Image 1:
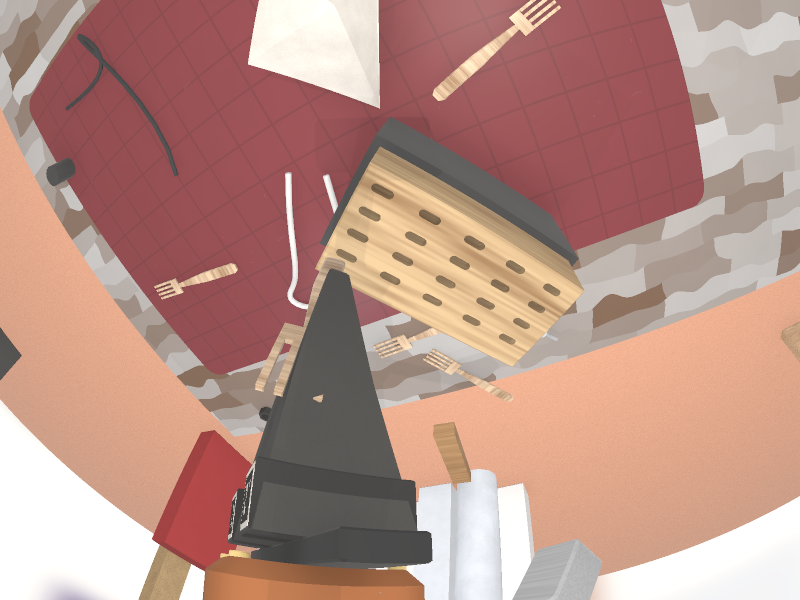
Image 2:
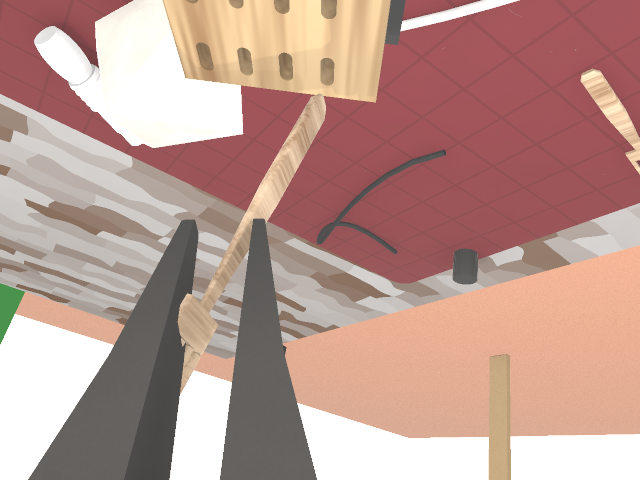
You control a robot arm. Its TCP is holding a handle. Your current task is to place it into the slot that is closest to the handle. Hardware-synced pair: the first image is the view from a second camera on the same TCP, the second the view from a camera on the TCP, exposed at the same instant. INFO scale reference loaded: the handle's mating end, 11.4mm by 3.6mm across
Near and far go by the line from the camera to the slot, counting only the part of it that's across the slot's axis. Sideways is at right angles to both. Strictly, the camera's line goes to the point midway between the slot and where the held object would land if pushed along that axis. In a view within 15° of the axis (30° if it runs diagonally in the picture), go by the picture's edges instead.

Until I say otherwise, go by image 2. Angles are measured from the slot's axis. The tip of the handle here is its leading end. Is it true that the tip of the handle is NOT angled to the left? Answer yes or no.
yes
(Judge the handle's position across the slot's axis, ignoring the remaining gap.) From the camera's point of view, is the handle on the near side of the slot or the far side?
The far side.
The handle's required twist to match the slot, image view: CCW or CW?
CW
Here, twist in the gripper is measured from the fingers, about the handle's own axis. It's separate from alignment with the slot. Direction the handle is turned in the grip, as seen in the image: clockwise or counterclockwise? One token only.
counterclockwise
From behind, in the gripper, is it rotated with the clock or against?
against
